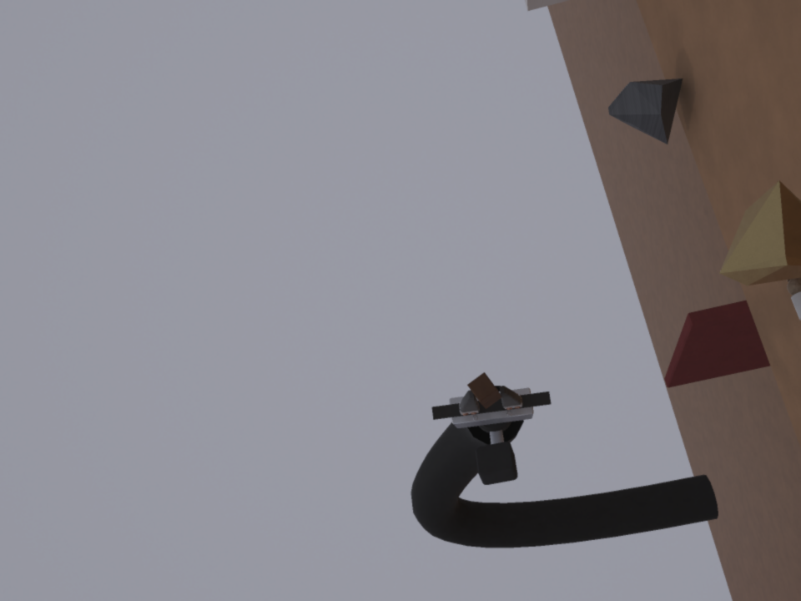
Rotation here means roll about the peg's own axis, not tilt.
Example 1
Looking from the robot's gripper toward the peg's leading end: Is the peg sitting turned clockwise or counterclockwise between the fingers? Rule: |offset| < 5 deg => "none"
Clockwise
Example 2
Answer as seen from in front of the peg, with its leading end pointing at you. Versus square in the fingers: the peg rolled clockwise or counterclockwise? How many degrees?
Counterclockwise, 28.5 deg
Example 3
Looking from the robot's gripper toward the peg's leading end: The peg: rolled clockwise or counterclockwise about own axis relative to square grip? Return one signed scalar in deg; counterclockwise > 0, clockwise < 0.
-28.5
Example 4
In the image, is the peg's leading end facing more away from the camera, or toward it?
Toward
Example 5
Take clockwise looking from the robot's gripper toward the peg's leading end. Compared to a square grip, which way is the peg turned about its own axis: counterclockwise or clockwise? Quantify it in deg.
Clockwise, 28.5 deg
